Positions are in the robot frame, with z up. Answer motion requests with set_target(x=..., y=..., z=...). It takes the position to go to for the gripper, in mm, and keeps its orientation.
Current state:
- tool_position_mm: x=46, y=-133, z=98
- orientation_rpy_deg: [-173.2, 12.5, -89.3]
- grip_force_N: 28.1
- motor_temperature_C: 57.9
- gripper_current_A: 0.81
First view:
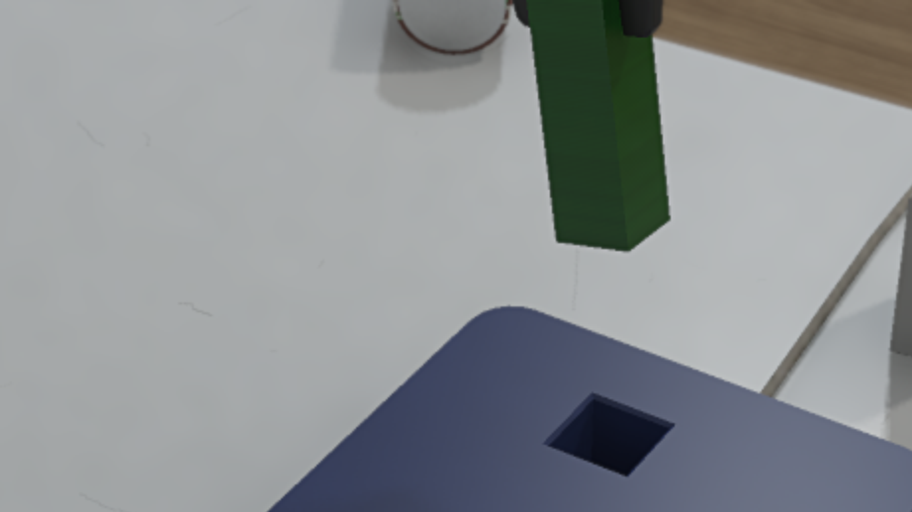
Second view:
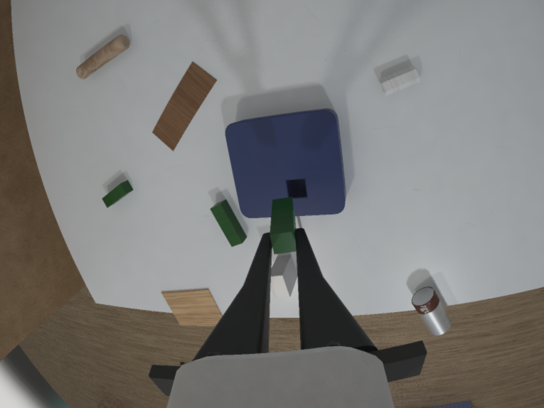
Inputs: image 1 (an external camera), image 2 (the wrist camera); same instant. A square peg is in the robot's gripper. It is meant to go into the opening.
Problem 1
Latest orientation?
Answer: [-173.2, 12.5, -89.3]
